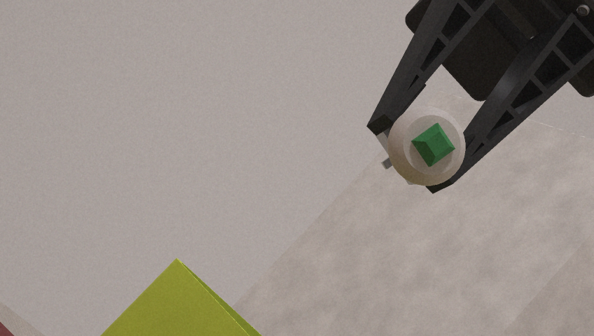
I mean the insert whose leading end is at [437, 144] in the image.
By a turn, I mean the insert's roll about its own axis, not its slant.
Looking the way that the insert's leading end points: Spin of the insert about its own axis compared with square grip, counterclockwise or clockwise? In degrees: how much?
10.6° counterclockwise

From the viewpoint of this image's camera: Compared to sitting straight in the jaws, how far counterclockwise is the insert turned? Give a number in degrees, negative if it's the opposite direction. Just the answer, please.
-10.6

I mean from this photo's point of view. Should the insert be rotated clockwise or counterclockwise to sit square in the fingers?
Counterclockwise

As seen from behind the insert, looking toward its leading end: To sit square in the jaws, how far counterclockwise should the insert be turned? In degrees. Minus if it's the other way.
-10.6
